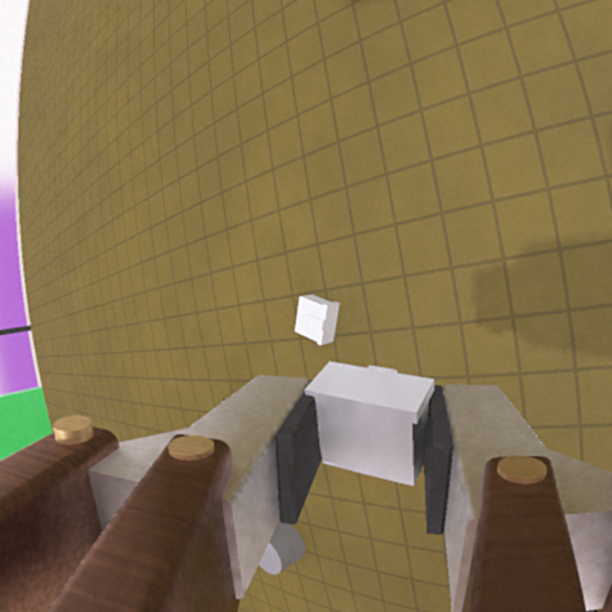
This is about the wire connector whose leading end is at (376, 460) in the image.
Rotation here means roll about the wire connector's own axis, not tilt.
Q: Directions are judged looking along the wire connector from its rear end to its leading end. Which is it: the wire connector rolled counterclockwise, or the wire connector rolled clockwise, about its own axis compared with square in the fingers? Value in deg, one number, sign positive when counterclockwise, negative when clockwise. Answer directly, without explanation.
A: -18

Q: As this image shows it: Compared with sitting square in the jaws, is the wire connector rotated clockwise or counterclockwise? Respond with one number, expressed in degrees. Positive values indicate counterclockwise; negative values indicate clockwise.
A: -18
